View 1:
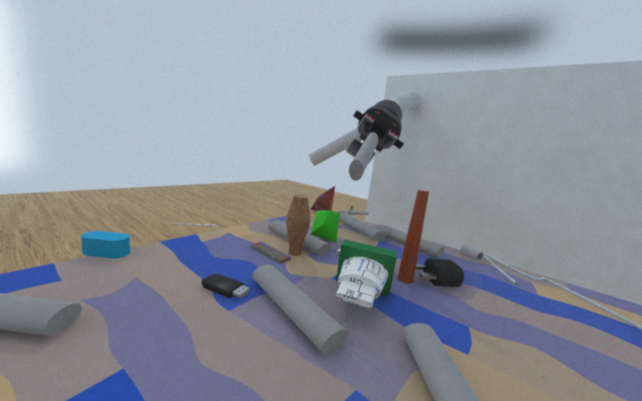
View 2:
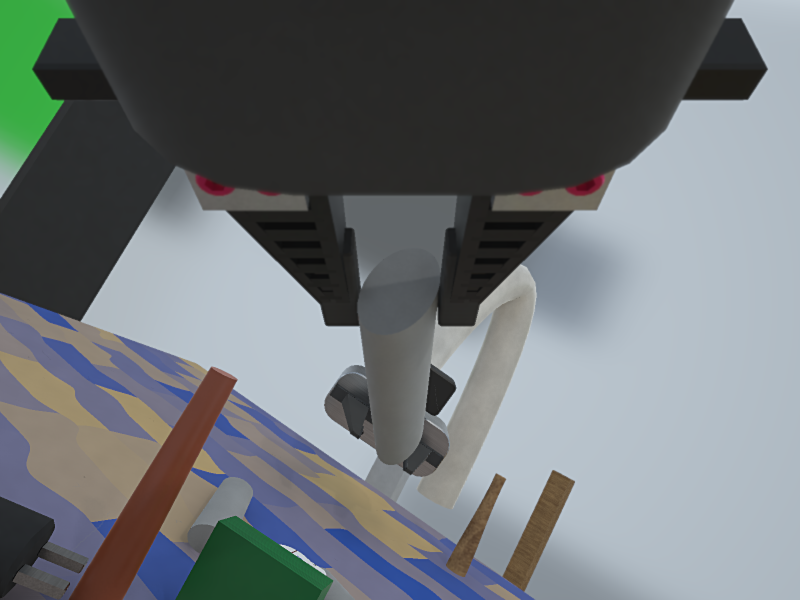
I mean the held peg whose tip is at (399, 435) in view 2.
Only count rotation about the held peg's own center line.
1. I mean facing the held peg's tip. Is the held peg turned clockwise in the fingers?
No
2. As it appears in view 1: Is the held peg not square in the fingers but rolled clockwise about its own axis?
No
